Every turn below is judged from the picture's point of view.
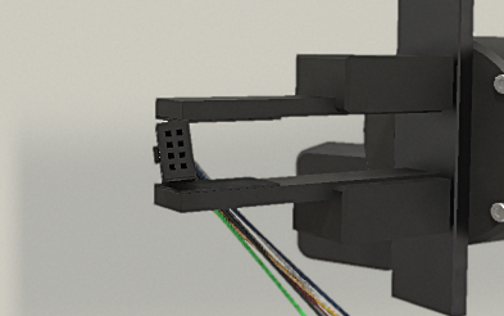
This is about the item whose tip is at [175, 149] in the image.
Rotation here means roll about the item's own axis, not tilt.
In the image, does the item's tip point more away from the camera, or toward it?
Toward

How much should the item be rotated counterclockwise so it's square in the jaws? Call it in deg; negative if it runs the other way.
-8.3

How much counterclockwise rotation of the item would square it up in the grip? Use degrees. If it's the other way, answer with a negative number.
-8.3
